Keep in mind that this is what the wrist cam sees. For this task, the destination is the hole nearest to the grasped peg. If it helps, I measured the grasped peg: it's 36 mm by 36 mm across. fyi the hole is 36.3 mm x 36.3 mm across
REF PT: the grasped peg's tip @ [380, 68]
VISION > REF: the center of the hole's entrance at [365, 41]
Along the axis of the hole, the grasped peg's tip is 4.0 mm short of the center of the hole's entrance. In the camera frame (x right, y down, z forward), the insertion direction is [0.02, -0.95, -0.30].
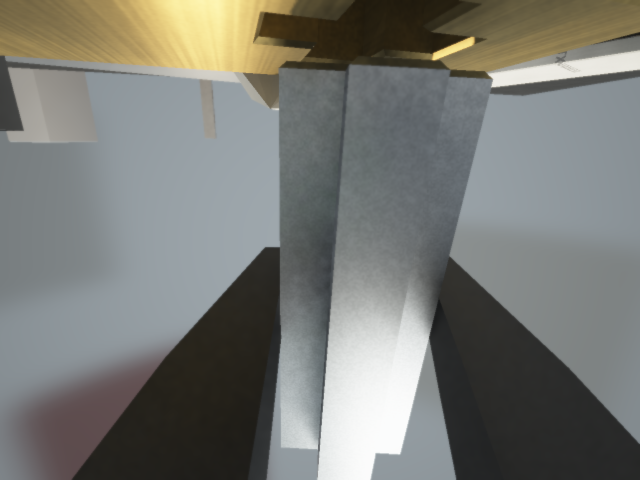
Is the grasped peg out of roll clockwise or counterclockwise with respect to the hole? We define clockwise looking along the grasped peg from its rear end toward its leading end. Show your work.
Across its leading end, its midline runs from [290, 64] to [471, 73]
Matched to the hole, that would run from [291, 61] to [457, 75]
So it's rolled about 16° counterclockwise
Answer: Counterclockwise
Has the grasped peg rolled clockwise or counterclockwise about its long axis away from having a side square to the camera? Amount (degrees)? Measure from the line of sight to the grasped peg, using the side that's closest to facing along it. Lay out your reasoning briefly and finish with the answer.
Across its leading end, its midline runs from [290, 64] to [471, 73]
Square to the camera, that would run from [292, 65] to [475, 72]
So it's rolled about 8° clockwise
Answer: Clockwise, 8°
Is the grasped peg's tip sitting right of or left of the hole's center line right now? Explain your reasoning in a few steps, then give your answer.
Leading end at [380, 68], hole at [365, 41]
Gap along the axis ≈ 4.0 mm
Pushed straight in, it lands at [382, 44]
Its miss has a component of 17.1 px right
Scale that way ≈ 5.63 px/mm
Offset = 17.1 / 5.63 = 3.0 mm
Answer: Right
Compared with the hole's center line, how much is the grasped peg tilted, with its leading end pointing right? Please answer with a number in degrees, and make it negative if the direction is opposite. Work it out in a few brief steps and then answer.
Leading end at [380, 68]
50 mm back along its center line: [355, 293]
If it were straight, that would be at [364, 307]
The difference has a component of 10.4 px left
At about 4.14 px/mm, that's 10.4 / 4.14 = 2.5 mm
Its rear end leans asin(2.5 / 50) = 3° that way, so its leading end points right
Answer: 3
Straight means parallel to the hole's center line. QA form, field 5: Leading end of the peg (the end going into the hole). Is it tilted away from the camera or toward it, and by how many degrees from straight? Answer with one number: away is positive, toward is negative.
-7°
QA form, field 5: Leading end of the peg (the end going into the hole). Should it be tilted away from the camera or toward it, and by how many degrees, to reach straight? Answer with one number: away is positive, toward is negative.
7°
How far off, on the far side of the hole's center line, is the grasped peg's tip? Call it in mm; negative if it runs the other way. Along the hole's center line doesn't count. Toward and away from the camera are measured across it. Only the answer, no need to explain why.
1.9
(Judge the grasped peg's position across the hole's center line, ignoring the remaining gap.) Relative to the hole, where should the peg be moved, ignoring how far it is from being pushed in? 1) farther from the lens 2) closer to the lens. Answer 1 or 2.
2
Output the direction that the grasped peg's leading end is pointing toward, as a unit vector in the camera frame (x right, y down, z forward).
[0.05, -0.91, -0.42]
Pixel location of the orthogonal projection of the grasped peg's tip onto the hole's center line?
[364, 66]
